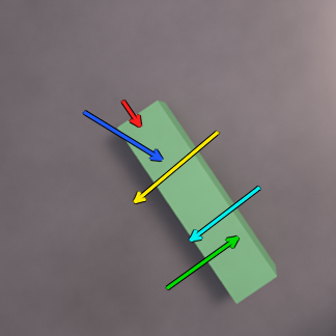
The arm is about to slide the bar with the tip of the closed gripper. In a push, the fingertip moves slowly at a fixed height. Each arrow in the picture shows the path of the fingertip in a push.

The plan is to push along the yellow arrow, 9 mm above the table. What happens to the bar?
It slides, and turns counterclockwise by about 45° (seen from above).
